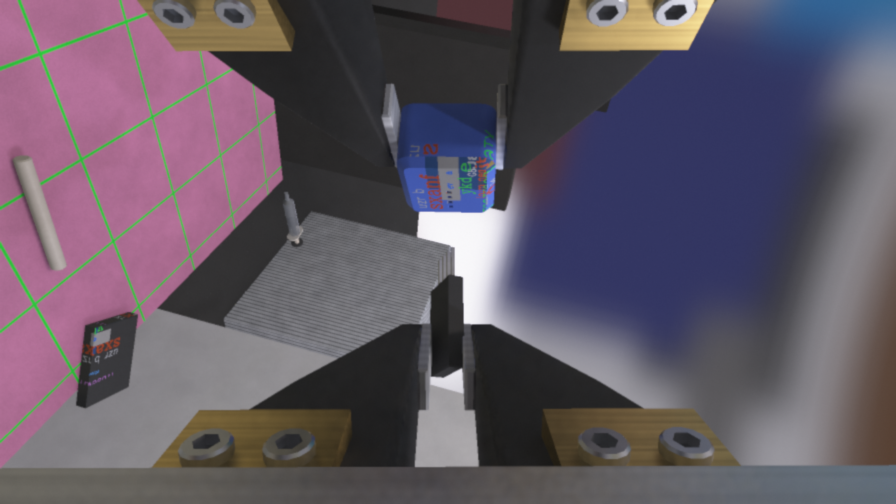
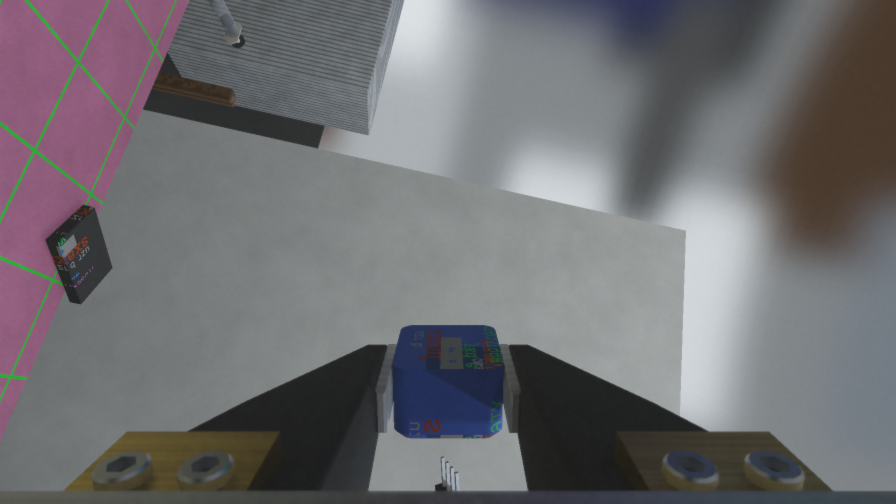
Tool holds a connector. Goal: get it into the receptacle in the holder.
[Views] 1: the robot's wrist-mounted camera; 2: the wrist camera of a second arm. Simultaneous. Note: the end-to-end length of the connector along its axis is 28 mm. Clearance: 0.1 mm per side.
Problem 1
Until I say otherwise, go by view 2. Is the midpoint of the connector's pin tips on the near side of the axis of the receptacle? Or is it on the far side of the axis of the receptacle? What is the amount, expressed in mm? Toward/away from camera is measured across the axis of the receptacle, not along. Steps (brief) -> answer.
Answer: View 2: leading end at [449, 464], receptacle at [449, 403]
View 1: leading end at [446, 253], receptacle at [449, 199]
Let g be the gap along the axis, d the offset away from view 2's camera, and s the offset to the right in view 2
s ≈ -0.1 mm
In view 2 it looks 14.0 mm out along the axis: 0.89 g - 0.46 d = 14.0
In view 1 it looks 12.7 mm out along the axis: 0.89 g + 0.46 d - 0.04 s = 12.7
Solving: g = 15.0 mm, d = -1.4 mm
=> near side, 1.4 mm
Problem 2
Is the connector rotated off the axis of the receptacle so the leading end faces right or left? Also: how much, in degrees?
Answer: left, 3°
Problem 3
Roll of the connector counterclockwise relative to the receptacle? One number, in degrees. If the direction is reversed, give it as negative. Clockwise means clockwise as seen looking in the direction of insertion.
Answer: -25
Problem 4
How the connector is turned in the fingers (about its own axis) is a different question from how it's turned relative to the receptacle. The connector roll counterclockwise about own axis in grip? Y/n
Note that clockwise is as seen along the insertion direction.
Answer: no
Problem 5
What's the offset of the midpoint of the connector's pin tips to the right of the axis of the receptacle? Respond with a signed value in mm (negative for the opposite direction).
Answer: -0.1
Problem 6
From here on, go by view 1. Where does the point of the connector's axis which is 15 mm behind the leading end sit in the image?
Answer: [446, 315]
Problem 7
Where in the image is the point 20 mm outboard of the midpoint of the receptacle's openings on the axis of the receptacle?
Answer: [445, 276]
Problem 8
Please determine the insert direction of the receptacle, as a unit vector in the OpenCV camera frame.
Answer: [0.05, -0.93, 0.37]
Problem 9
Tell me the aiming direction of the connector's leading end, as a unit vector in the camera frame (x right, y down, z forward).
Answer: [0.00, -0.91, 0.42]
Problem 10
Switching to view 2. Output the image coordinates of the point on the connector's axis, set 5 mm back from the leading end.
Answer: [450, 484]
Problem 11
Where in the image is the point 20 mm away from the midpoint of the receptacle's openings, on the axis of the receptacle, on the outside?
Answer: [449, 479]
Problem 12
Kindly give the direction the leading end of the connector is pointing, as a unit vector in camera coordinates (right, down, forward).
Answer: [-0.05, -0.99, -0.14]
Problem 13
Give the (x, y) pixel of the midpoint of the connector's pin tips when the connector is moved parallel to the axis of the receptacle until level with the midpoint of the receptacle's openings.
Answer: [449, 406]
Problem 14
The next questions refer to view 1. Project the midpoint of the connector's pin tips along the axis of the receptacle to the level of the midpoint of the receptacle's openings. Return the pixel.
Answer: [449, 197]
